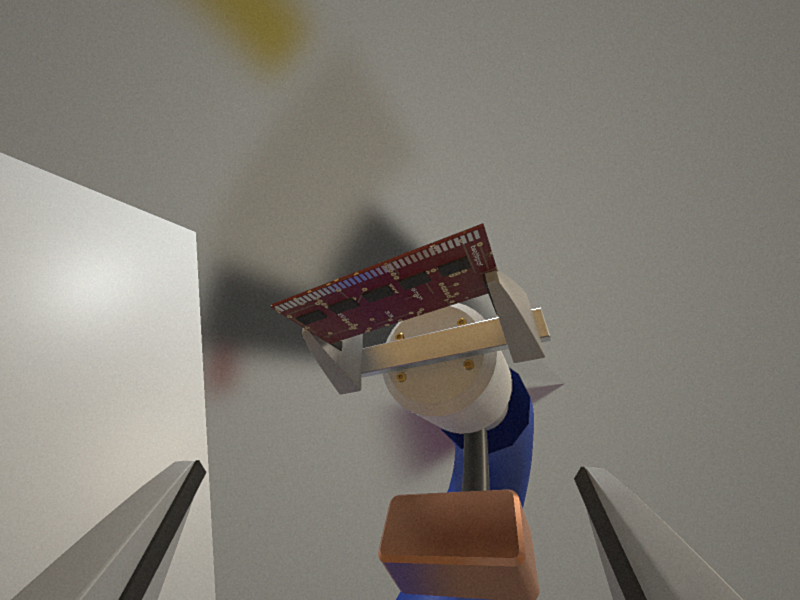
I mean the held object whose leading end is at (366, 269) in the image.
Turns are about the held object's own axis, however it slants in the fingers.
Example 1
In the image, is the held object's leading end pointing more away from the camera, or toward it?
Toward

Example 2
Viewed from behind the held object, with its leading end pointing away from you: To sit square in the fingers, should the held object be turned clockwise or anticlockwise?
Anticlockwise

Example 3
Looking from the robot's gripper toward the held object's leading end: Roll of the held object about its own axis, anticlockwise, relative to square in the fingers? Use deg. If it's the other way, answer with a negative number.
-4.2
